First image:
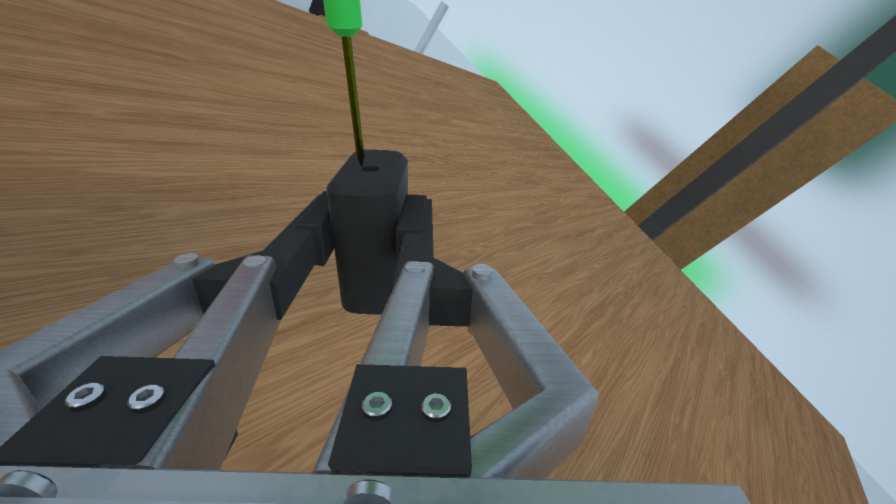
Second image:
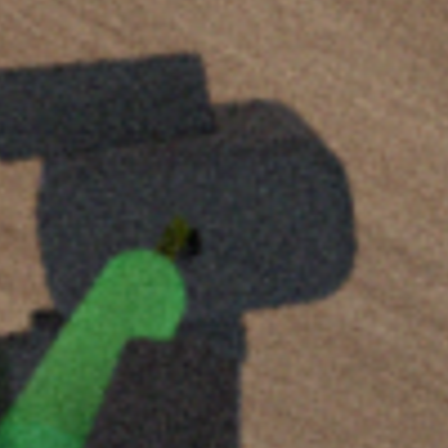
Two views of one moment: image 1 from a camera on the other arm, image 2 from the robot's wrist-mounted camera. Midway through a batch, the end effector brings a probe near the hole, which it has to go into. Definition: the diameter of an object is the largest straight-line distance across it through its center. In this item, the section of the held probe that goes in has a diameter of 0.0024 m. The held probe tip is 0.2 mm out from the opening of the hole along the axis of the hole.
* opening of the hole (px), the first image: [370, 168]
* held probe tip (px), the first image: [361, 166]
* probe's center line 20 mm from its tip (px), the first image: [354, 102]
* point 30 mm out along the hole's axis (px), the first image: [363, 61]
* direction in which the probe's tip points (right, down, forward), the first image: [-0.04, 0.76, 0.65]
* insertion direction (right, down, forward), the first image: [-0.04, 0.86, 0.52]
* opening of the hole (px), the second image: [181, 244]
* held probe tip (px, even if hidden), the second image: [182, 220]
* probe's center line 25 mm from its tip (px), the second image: [158, 264]
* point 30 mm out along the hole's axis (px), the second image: [195, 297]
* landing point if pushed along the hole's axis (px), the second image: [182, 219]
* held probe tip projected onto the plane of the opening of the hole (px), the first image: [361, 167]
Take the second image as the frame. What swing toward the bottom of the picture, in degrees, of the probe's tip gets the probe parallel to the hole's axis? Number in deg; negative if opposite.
1
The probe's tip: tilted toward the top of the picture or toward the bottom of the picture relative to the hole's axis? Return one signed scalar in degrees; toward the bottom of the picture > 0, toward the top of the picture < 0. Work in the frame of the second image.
-1
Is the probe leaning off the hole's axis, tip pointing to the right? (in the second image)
yes
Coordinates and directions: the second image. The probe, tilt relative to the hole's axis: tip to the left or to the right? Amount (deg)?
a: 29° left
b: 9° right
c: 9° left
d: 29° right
b
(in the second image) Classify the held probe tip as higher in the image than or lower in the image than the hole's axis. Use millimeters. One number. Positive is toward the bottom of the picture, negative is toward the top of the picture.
-2.9
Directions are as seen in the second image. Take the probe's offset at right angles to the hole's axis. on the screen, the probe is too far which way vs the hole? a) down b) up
b
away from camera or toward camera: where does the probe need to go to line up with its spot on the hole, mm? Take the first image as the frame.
toward camera, 1.2 mm
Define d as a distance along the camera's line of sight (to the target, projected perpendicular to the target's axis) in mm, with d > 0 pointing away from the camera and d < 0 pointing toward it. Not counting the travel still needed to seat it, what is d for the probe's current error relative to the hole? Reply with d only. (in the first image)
1.2
